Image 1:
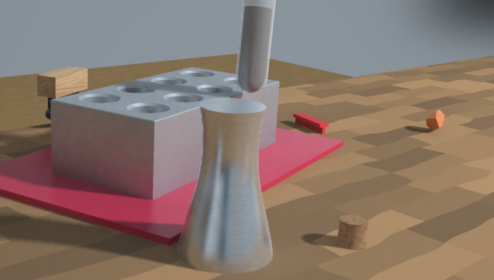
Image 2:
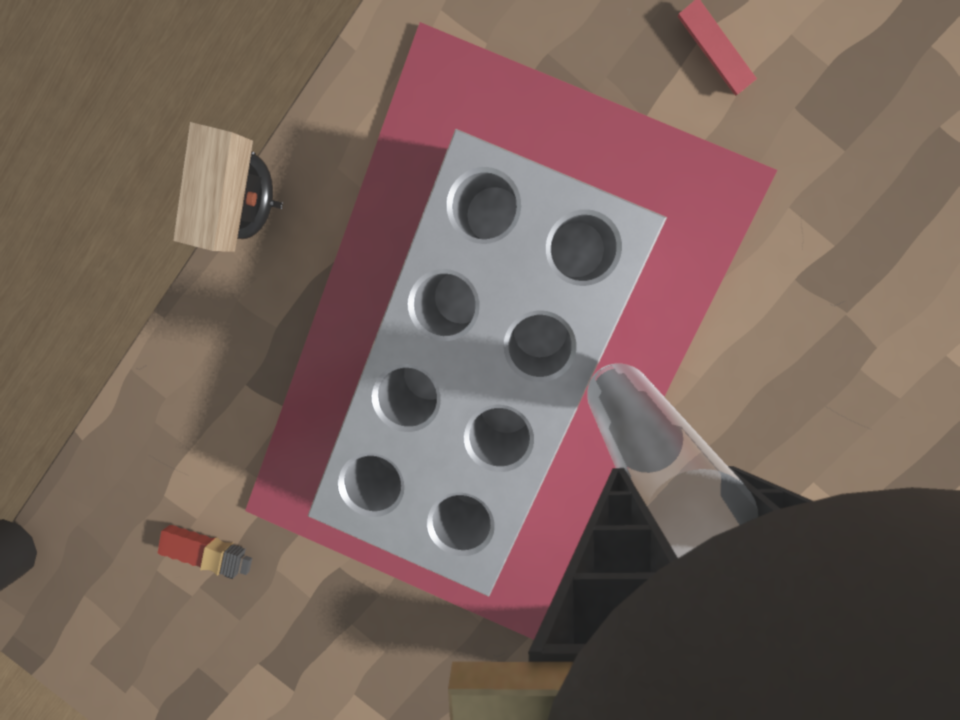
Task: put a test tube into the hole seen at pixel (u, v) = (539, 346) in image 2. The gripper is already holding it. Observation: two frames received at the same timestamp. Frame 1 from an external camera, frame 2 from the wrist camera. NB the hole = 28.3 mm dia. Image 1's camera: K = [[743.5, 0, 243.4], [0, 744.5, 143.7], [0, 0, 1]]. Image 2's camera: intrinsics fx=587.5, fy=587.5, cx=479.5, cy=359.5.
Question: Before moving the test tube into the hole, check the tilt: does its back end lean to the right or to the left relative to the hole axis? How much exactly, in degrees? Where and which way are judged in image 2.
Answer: Right, 2 deg
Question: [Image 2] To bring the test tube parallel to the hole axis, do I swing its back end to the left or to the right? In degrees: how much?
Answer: Left, 2 deg
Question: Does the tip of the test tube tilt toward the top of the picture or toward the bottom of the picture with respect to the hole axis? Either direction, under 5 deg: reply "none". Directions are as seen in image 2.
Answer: none
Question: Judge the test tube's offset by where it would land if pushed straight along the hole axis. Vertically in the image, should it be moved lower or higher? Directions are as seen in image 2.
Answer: Higher
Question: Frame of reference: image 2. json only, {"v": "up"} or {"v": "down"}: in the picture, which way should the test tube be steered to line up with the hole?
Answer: {"v": "up"}
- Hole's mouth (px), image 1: (213, 88)
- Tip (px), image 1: (249, 92)
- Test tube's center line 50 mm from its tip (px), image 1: (255, 32)
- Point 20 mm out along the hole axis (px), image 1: (215, 65)
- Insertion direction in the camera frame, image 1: [-0.06, 0.96, 0.28]
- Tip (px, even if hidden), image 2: (613, 386)
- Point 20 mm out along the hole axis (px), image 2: (539, 353)
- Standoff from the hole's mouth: 2.7 mm
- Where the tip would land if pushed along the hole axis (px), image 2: (613, 385)
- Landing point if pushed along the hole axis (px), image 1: (249, 95)
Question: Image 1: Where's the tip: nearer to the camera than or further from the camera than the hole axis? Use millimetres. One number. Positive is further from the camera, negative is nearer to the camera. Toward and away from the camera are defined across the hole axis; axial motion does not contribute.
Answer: -20.8
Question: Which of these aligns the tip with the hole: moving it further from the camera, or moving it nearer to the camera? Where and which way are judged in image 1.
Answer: Further
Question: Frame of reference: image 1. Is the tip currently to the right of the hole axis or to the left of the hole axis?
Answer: Right
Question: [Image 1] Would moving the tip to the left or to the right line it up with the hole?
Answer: Left
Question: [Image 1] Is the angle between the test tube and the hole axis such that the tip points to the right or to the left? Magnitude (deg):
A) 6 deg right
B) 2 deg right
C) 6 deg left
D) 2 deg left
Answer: D
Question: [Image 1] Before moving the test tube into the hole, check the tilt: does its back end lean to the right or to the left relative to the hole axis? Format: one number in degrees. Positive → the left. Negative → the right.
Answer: -2
